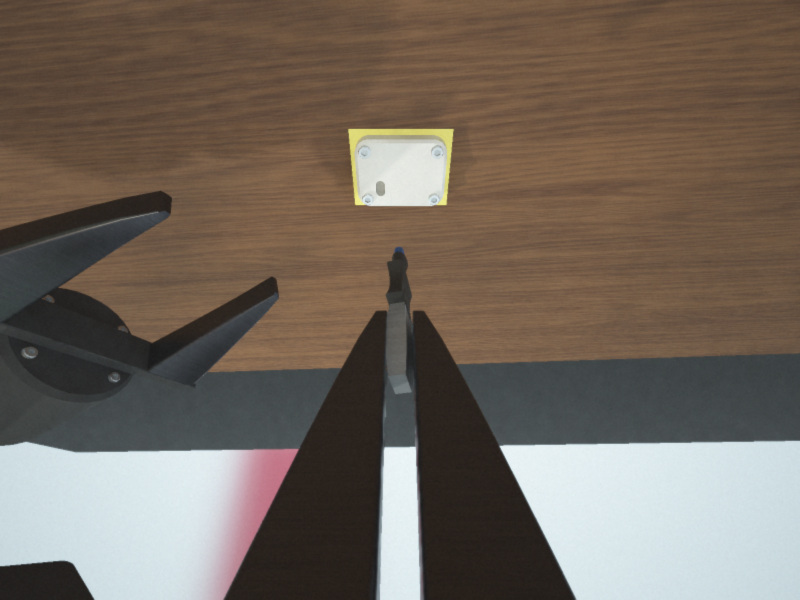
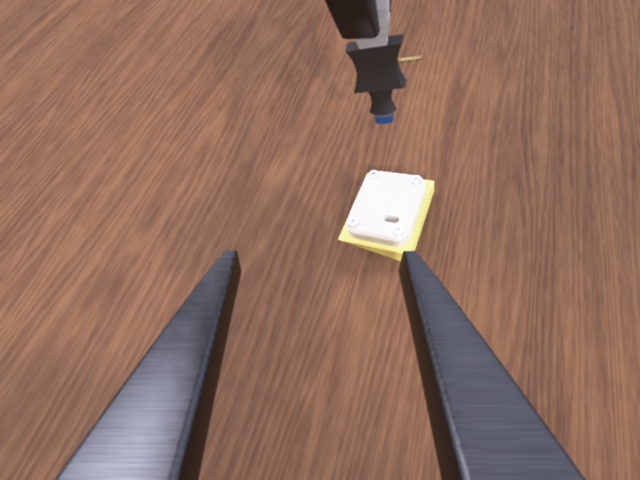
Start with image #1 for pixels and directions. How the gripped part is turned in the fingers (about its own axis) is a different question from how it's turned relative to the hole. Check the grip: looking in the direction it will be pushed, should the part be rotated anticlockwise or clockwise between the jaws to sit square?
It should be rotated clockwise between the jaws.
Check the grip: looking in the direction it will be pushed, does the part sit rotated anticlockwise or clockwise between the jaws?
It sits rotated anticlockwise between the jaws.
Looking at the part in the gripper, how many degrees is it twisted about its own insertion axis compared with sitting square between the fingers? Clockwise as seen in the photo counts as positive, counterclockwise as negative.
-12°
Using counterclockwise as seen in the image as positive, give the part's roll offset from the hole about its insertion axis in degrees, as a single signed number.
12
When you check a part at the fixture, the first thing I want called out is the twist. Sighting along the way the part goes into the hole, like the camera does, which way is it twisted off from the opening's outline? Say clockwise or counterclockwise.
counterclockwise
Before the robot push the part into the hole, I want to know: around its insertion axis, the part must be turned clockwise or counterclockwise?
Clockwise
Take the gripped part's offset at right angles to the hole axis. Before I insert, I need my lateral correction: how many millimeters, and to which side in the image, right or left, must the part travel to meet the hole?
10.6 mm, left
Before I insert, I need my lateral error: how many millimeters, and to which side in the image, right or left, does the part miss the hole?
10.6 mm, right
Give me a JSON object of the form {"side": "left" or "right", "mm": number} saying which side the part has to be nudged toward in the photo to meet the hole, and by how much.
{"side": "left", "mm": 10.6}
